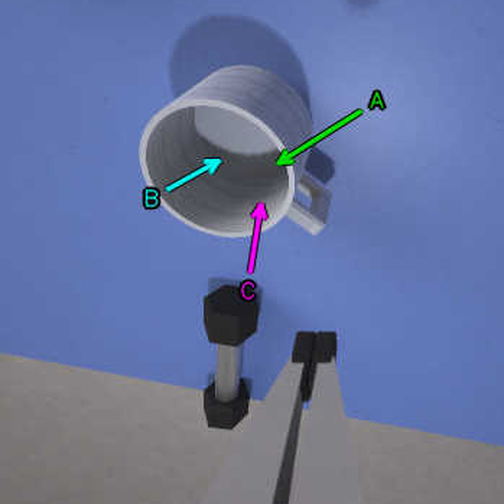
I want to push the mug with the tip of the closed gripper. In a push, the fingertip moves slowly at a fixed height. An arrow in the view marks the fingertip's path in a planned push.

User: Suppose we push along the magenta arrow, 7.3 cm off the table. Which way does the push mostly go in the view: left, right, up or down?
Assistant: up

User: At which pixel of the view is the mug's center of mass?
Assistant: (248, 150)

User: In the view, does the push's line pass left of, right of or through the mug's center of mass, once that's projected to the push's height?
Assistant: Right of it

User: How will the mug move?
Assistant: It slides, and turns counterclockwise by about 10° (seen from above).
